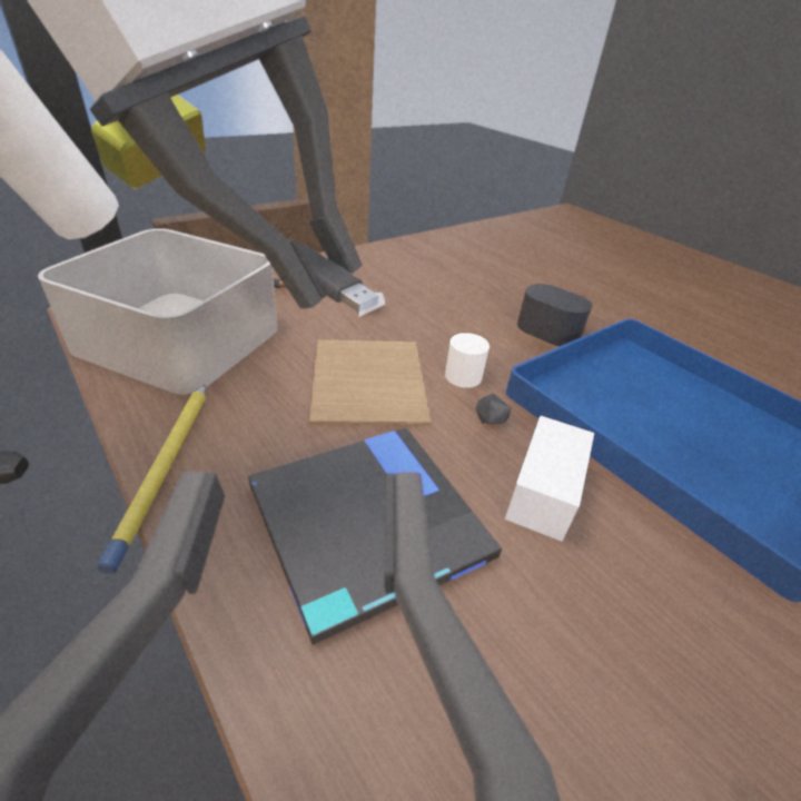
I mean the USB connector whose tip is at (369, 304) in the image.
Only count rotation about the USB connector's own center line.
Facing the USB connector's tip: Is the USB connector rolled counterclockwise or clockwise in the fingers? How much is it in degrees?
Clockwise, 13°

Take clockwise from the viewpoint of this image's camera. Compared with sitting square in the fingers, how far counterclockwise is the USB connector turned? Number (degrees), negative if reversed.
-13
